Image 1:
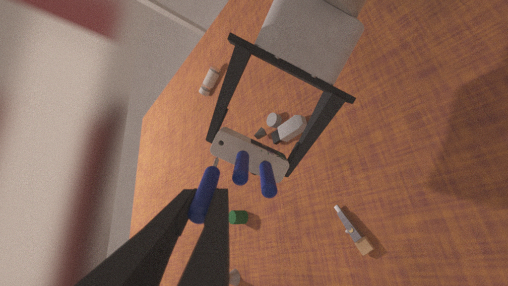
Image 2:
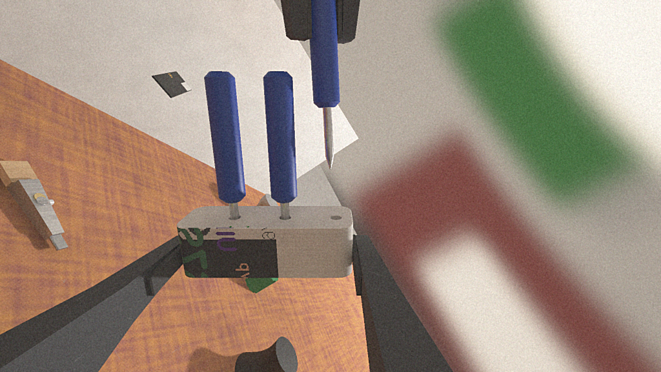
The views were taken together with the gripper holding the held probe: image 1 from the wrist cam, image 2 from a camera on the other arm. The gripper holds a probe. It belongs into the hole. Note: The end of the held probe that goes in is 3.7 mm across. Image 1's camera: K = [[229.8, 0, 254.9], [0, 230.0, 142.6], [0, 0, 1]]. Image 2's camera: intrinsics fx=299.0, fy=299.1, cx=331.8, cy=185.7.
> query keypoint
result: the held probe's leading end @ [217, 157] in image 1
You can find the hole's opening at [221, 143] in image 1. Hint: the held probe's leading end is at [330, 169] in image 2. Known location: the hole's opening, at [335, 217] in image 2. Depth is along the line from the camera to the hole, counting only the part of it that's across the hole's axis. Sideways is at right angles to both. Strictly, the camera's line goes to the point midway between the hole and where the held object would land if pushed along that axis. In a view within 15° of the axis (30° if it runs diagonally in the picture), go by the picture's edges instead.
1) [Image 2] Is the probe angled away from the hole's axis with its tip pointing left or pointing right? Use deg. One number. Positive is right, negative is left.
3
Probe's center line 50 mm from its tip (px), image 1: [206, 190]
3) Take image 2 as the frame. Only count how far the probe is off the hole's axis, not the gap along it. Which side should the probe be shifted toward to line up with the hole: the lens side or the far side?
the lens side
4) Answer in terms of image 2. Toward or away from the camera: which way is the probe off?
Away from the camera
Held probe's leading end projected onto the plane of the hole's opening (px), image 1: [220, 150]
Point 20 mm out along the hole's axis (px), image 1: [217, 149]
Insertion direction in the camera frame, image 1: [-0.01, -0.25, 0.97]
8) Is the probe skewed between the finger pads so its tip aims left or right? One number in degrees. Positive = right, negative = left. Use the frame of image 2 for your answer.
0
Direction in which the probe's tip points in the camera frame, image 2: [0.05, 0.97, 0.22]
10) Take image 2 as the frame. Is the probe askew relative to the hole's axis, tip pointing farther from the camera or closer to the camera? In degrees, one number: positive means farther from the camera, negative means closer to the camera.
-5
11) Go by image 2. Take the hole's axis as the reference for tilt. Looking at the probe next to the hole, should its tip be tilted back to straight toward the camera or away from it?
Its tip should be tilted back away from the camera.
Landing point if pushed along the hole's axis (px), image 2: [330, 211]
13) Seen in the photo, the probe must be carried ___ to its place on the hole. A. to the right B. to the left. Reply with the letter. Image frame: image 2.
A
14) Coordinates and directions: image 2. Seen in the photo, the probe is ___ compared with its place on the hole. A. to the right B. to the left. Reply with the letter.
B
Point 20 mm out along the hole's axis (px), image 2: [336, 171]
